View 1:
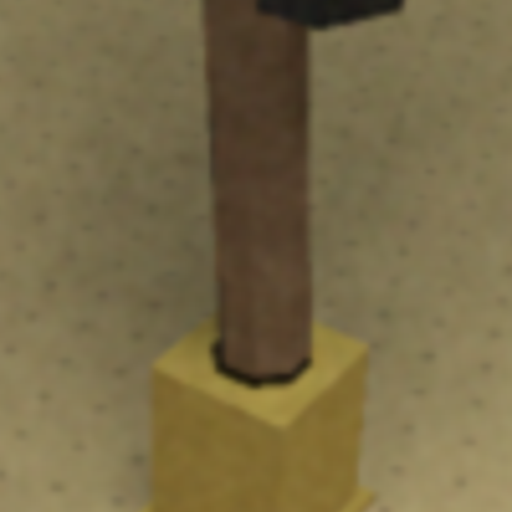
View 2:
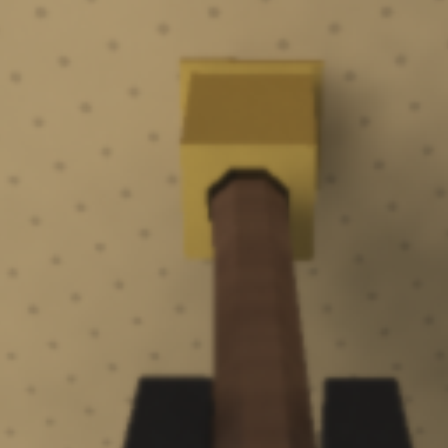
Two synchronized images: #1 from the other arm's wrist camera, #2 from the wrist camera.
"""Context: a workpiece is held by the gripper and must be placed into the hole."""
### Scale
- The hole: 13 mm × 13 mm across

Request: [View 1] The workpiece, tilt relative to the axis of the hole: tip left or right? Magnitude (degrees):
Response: Right, 3 degrees
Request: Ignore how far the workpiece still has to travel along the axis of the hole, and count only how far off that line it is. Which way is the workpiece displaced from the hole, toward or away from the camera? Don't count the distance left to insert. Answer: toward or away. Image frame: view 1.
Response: away
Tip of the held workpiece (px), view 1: [265, 347]
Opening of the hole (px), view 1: [261, 355]
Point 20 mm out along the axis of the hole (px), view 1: [266, 230]
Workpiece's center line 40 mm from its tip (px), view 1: [257, 80]
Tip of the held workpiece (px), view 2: [249, 212]
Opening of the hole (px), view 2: [248, 204]
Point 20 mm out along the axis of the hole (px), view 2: [245, 274]
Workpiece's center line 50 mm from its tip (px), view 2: [261, 411]
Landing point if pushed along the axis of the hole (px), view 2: [249, 210]
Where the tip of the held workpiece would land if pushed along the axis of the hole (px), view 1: [265, 350]
